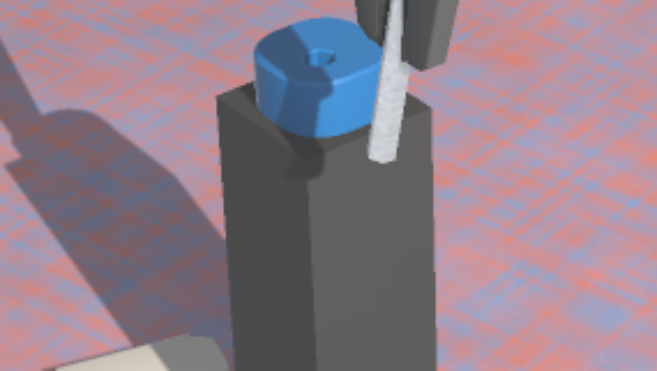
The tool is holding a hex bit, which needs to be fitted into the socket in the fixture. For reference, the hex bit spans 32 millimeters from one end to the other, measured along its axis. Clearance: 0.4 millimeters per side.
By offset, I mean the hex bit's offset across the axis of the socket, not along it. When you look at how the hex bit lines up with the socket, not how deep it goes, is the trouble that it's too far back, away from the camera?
No
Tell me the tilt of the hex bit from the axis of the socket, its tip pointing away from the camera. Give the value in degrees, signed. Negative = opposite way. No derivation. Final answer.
+1
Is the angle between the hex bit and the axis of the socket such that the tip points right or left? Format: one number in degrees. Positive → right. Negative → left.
-9
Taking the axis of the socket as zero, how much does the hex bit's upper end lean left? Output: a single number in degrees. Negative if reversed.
-9
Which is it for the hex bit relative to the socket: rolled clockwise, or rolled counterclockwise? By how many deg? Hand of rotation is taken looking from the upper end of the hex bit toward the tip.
Unclear from this view: somewhere between 29° clockwise and 7° counterclockwise. I'd look again from closer, or from another side.
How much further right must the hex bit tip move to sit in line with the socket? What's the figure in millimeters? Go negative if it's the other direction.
-9.9
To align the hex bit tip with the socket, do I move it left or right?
Left
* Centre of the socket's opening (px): [319, 57]
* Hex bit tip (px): [380, 156]
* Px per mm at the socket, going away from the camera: 2.8
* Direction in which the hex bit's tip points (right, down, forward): [-0.14, 0.86, 0.50]
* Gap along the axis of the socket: 5.0 mm
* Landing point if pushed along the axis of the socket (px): [381, 181]
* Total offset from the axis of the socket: 42.9 mm
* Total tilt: 9°
